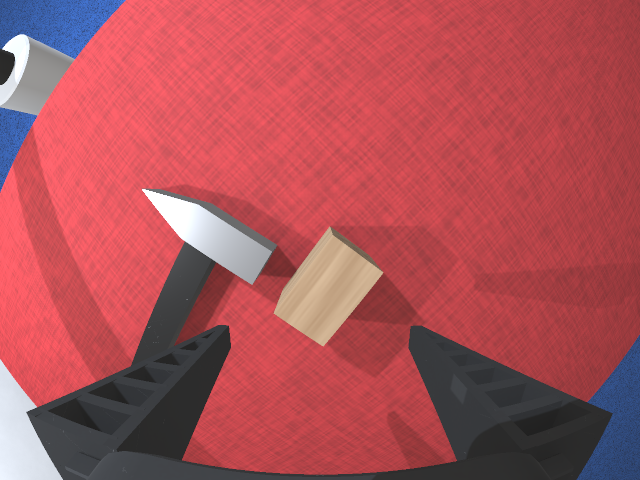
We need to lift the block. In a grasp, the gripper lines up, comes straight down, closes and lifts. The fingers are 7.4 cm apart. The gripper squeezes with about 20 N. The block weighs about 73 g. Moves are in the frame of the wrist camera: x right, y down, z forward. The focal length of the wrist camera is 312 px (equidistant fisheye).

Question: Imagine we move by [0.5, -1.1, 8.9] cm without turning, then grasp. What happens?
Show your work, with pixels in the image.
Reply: Open fingertips: [272, 281] and [380, 281]
Their height above the table: 2.8 cm
Way in: clear.
The fingers overlap it by 2.5 cm from their tips.
Width at the pads: 5.7 cm
Once gripped, the pads press on it about 15° from head-on.
Weight: about 73 g
Center of mass: [326, 281], 0.0 cm horizontally from the middle of where it's gripped
The pads can hold that.
Answer: It's held firmly, and lifts cleanly.
